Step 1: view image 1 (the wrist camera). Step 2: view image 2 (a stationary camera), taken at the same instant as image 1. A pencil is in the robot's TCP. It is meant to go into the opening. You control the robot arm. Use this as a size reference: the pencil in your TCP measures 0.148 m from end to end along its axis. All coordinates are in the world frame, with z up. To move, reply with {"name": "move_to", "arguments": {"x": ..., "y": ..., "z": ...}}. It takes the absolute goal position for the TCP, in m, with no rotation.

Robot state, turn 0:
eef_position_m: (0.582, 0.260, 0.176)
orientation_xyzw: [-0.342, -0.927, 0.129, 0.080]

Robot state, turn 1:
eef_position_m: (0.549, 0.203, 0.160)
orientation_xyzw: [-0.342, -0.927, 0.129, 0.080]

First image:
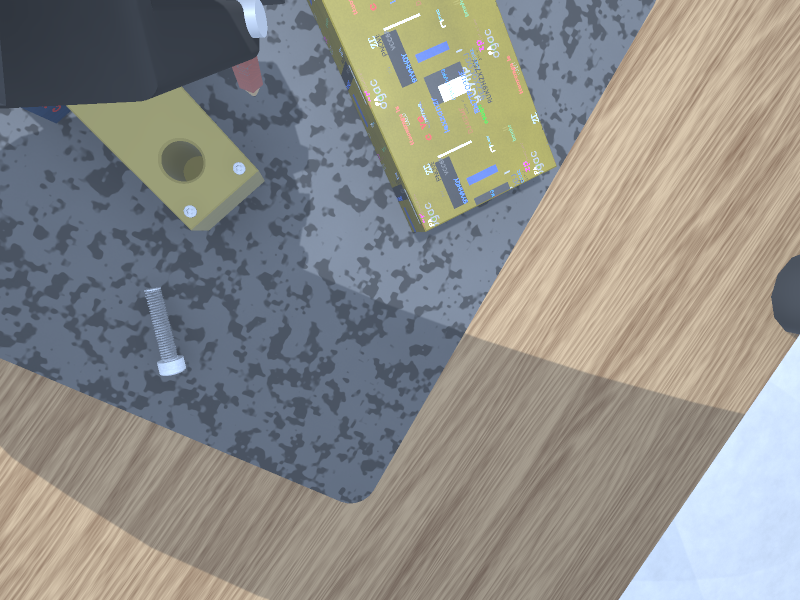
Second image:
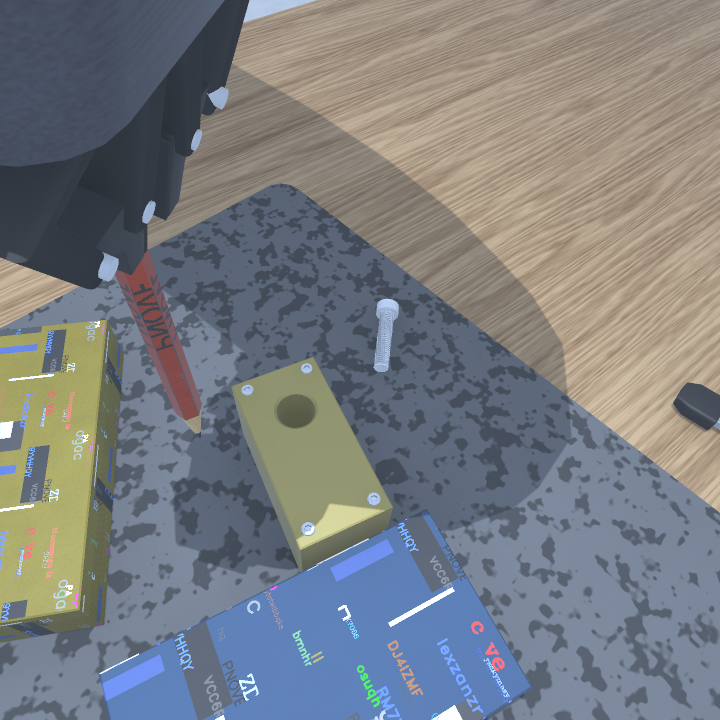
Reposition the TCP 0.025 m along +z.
{"name": "move_to", "arguments": {"x": 0.549, "y": 0.203, "z": 0.185}}
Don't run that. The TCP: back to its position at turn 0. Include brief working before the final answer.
Now at (0.549, 0.203, 0.160)
Move by (0.033, 0.057, 0.016)
x: 0.549 + 0.033 = 0.582
y: 0.203 + 0.057 = 0.260
z: 0.160 + 0.016 = 0.176
Answer: {"name": "move_to", "arguments": {"x": 0.582, "y": 0.260, "z": 0.176}}
